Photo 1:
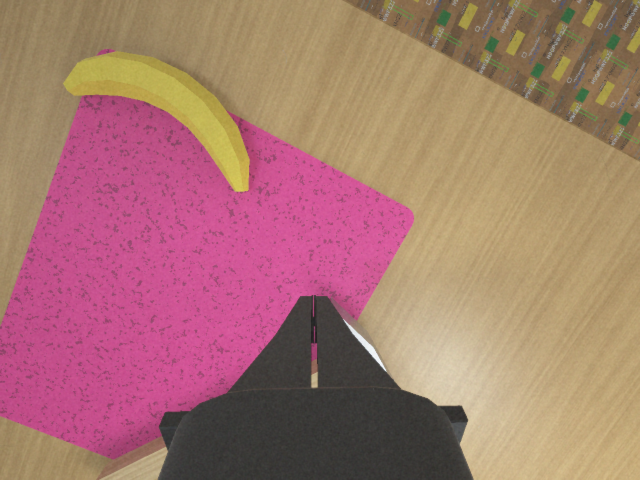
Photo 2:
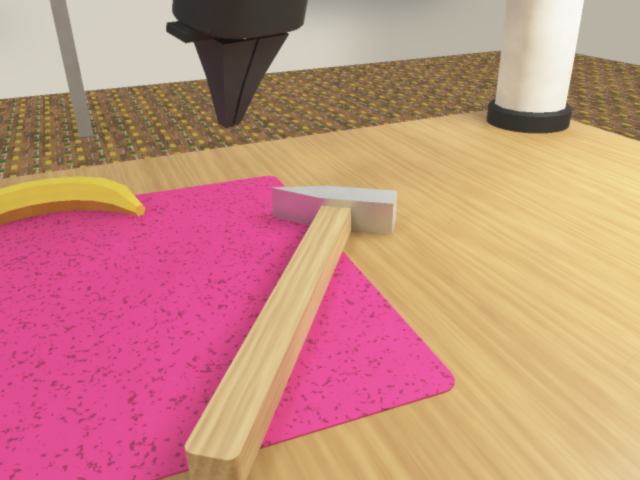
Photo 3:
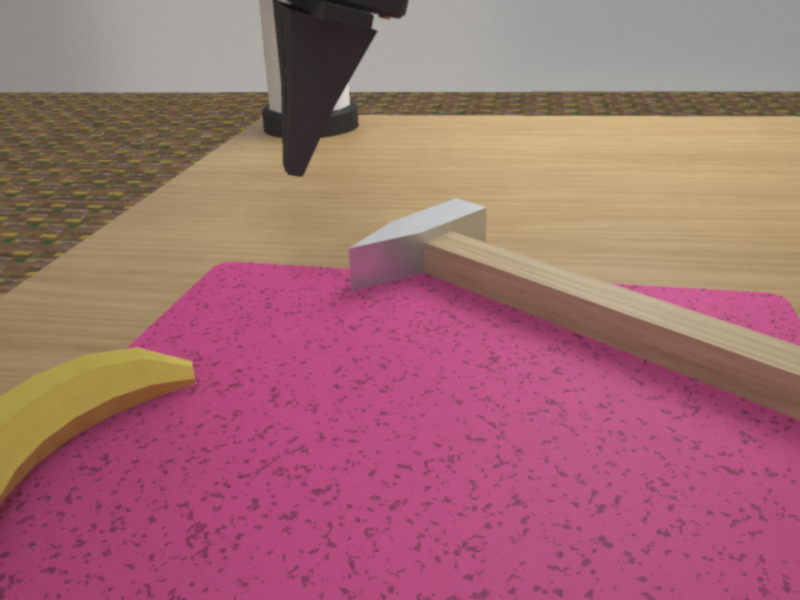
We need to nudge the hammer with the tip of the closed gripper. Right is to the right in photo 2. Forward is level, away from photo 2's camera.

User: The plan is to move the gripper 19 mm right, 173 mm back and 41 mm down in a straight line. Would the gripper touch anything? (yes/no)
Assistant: no
